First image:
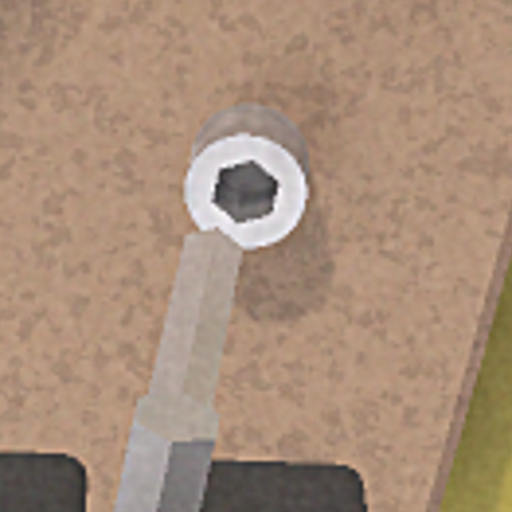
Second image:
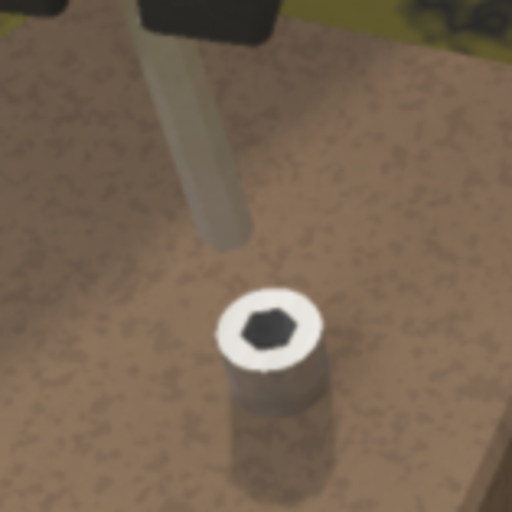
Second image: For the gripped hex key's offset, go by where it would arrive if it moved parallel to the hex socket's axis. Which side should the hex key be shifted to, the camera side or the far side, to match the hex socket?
The camera side, 0.7 mm.
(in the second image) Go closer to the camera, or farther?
Closer.
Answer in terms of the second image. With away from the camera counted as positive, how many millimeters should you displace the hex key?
-0.7 mm
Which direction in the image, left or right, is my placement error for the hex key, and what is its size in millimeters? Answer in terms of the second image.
Left, 1.3 mm
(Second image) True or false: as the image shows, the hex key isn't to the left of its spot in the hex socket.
False
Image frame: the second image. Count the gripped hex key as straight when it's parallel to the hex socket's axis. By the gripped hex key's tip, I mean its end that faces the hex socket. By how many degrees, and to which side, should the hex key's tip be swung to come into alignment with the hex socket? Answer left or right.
3 degrees, left
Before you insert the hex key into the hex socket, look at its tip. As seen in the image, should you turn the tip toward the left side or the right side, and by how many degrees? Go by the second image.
The left side, 3 degrees
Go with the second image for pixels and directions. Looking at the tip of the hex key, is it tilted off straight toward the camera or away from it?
Away
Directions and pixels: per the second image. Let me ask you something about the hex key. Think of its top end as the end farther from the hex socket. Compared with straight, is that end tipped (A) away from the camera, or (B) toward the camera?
B
